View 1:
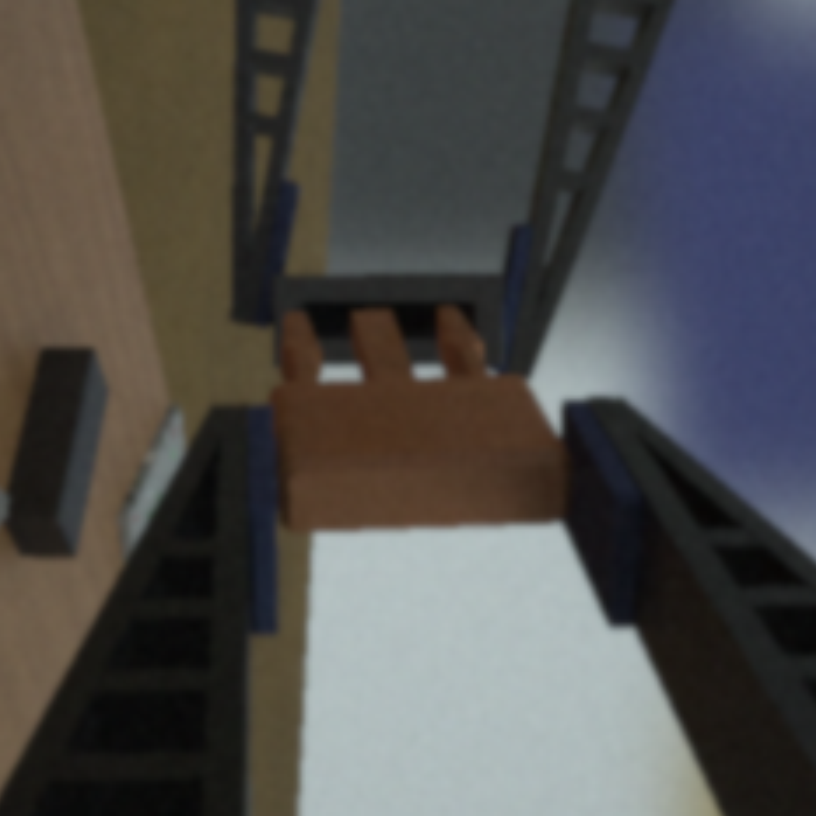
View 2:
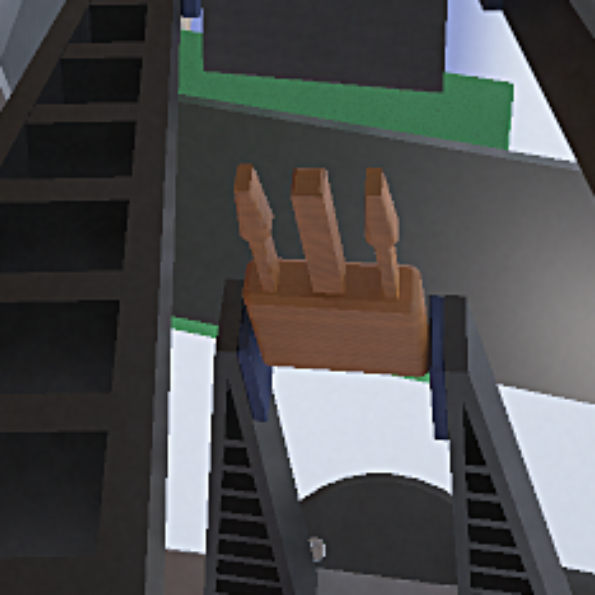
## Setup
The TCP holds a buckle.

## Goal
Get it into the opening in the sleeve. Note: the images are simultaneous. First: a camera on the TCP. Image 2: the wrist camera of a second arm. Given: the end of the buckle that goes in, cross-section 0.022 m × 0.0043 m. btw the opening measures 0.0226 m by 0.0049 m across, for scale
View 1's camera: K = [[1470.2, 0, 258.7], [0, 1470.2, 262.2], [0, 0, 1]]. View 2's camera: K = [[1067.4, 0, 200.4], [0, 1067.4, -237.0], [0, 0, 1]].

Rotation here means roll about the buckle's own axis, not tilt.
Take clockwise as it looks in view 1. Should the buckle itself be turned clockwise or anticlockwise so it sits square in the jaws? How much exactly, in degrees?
0 degrees

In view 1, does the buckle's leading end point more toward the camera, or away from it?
Away
